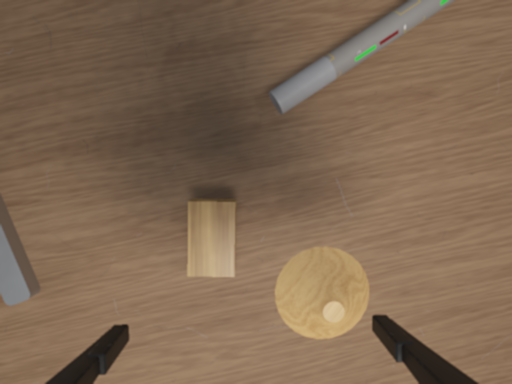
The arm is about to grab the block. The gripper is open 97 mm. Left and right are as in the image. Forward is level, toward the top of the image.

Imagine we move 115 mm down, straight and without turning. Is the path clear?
No.

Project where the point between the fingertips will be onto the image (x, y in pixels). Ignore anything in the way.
(249, 251)
